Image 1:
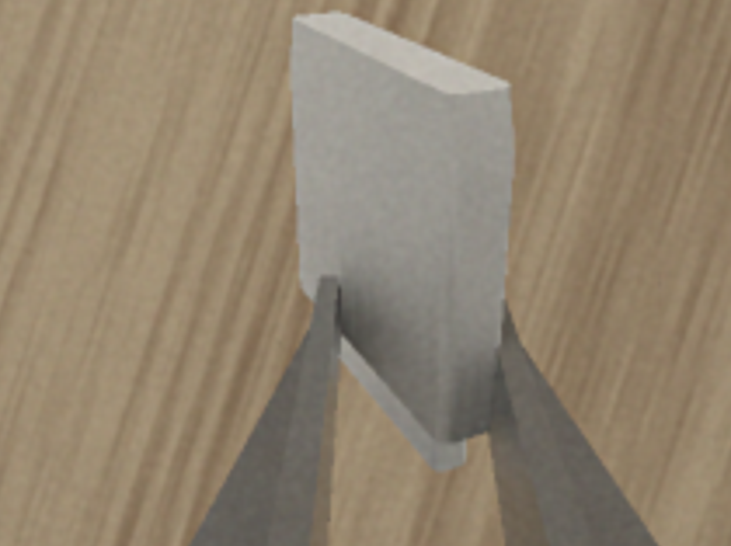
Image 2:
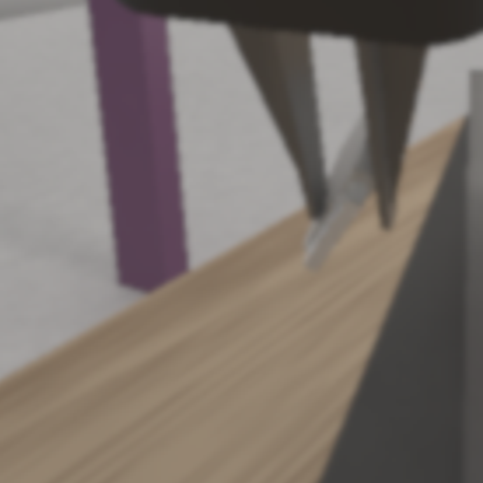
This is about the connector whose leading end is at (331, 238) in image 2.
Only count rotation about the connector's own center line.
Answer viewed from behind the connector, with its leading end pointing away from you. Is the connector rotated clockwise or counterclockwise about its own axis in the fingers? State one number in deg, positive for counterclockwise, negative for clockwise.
26.2
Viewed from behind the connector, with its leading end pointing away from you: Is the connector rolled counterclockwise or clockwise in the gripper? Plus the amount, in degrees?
26.2° counterclockwise
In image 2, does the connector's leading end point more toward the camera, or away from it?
toward
